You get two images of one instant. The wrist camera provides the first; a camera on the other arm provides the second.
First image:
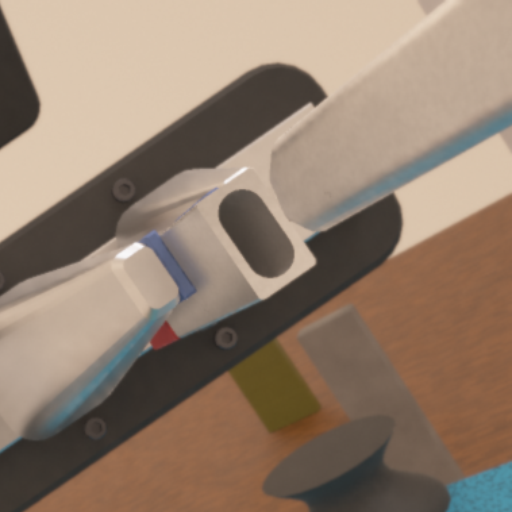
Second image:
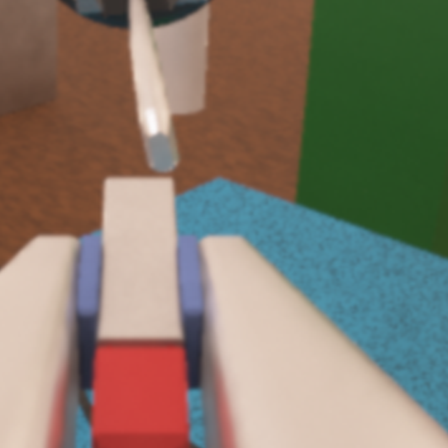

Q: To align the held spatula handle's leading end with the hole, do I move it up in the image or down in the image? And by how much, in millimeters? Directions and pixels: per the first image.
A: up, 0.3 mm
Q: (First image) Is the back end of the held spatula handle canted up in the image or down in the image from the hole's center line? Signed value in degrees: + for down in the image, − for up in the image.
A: -1.4
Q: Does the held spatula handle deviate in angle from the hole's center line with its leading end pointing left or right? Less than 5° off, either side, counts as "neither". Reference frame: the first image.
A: neither
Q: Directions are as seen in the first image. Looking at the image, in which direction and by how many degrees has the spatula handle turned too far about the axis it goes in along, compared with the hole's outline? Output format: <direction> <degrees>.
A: clockwise 11.4
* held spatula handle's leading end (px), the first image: (288, 193)
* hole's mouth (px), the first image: (256, 233)
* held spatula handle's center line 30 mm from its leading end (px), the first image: (446, 85)
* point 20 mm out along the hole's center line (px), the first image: (322, 191)
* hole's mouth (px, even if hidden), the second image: (139, 227)
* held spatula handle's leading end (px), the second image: (161, 151)
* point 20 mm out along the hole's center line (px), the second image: (139, 163)
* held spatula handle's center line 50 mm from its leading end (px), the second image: (144, 44)
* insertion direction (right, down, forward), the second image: [0.00, 0.54, -0.84]
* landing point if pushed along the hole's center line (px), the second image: (164, 215)
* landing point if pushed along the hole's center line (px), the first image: (226, 236)
